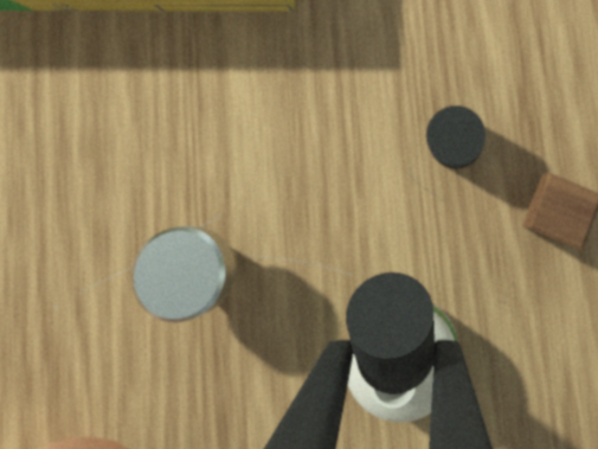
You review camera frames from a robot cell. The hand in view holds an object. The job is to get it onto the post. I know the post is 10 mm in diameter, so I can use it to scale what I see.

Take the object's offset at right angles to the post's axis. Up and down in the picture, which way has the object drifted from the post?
Up
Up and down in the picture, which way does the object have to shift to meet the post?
Down
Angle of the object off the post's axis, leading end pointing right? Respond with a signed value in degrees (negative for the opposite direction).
0
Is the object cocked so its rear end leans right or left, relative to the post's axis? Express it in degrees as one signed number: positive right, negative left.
0
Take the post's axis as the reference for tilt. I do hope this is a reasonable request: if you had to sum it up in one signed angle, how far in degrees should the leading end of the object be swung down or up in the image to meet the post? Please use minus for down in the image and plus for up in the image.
+28°
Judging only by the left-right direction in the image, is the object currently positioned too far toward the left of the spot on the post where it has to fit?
No
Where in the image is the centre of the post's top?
(393, 383)
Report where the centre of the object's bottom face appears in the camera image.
(395, 353)
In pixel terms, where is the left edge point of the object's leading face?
(356, 353)
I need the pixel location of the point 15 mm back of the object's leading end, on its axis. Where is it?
(391, 324)
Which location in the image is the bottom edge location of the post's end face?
(392, 409)
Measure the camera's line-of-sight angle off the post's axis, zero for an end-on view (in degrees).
12
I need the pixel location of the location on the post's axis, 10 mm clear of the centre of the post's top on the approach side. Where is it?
(389, 394)
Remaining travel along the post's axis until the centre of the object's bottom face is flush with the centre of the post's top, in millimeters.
Unclear when looking along the axis: probably 6 to 26 mm. A look from the side would settle it.
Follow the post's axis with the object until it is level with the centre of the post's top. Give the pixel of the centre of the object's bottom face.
(402, 338)
